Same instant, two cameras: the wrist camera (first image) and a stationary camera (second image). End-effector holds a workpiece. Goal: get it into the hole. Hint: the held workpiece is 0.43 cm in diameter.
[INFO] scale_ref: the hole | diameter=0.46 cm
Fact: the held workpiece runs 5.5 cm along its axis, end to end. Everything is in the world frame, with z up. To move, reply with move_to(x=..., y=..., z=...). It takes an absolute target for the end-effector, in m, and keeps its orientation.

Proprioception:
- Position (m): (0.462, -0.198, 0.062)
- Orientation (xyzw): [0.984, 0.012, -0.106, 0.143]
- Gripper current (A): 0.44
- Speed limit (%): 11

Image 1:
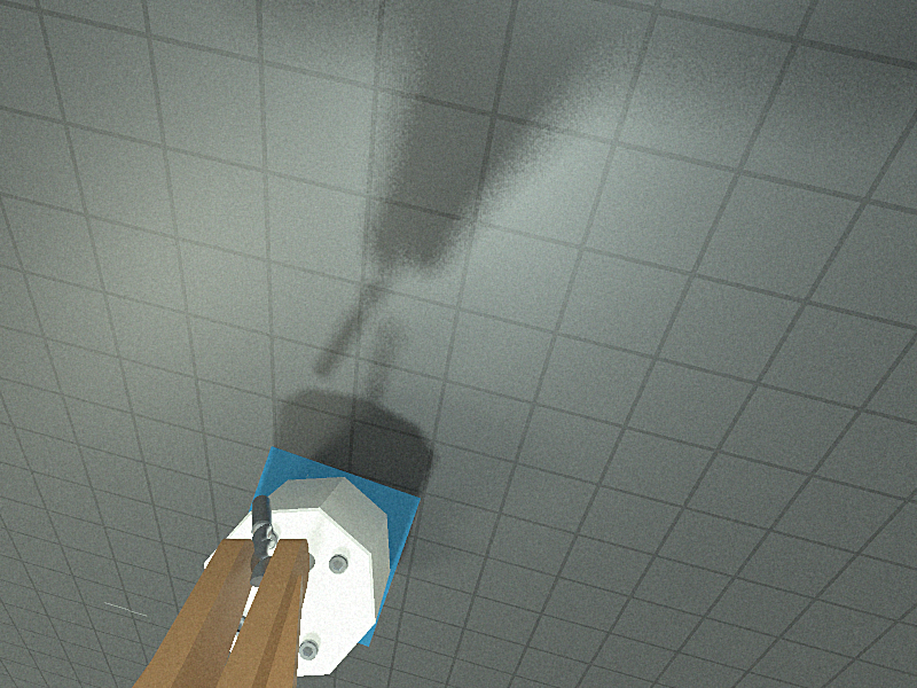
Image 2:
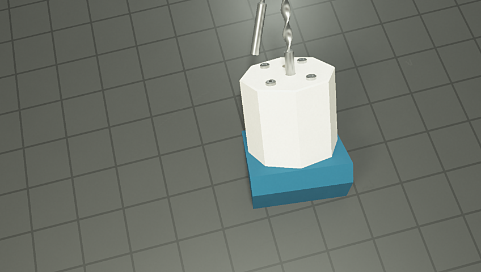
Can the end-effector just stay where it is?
move_to(x=0.462, y=-0.198, z=0.062)
